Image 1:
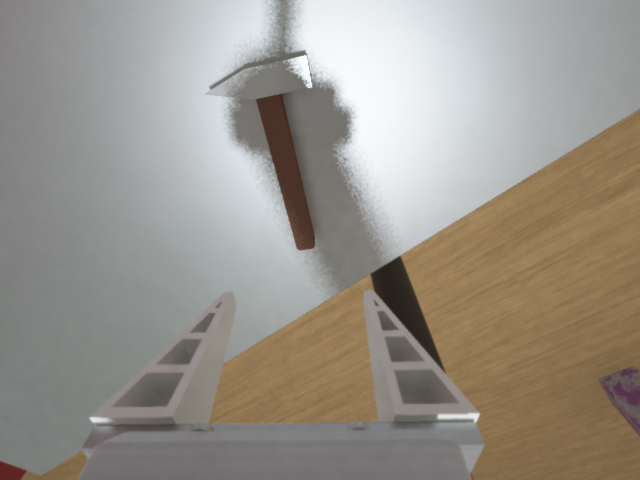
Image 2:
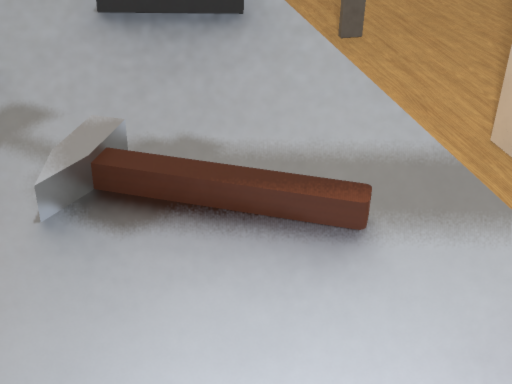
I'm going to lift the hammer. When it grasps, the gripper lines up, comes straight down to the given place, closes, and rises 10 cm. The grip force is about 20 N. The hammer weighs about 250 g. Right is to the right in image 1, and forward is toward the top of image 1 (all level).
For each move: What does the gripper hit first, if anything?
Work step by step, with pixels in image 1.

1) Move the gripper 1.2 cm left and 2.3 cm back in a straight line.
Path of the gripper's tip: (299, 298) to (275, 336)
Height above the table: 18.6 cm to 18.6 cm
Nothing is in the way.
Answer: Nothing
